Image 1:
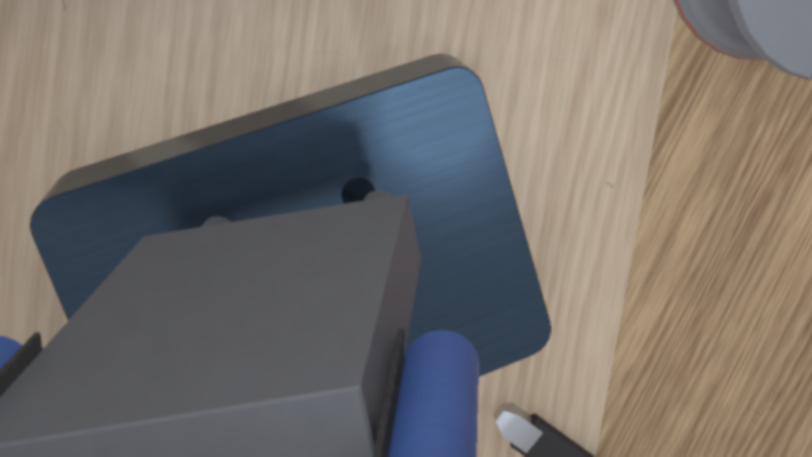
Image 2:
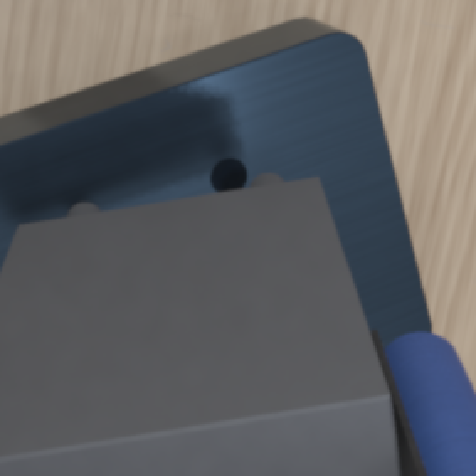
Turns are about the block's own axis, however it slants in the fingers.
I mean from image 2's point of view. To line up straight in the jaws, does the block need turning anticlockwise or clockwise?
clockwise
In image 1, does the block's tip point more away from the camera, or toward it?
away
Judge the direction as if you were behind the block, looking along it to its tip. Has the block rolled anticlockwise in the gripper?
yes
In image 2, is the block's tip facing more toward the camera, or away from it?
away
